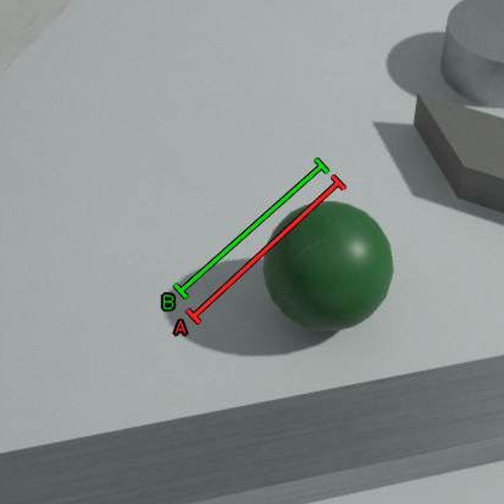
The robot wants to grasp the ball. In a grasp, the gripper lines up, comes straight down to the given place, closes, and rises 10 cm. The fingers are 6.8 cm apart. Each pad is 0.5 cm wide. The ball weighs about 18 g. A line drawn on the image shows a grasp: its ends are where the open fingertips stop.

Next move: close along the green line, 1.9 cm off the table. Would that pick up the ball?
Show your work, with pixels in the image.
Open fingertips: [180, 291] and [321, 165]
Way in: clear.
Between the pads: nothing. They close 0.6 cm to the side of it.
Answer: No.
